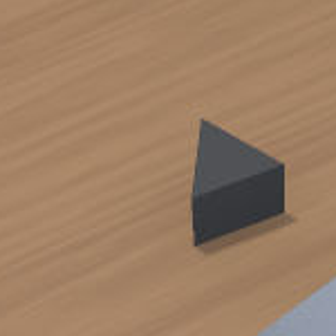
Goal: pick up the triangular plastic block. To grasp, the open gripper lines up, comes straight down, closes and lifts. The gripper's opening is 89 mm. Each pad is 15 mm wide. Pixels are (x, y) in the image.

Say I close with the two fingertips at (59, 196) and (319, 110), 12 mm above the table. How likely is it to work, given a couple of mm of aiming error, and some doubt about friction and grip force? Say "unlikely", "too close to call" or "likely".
too close to call
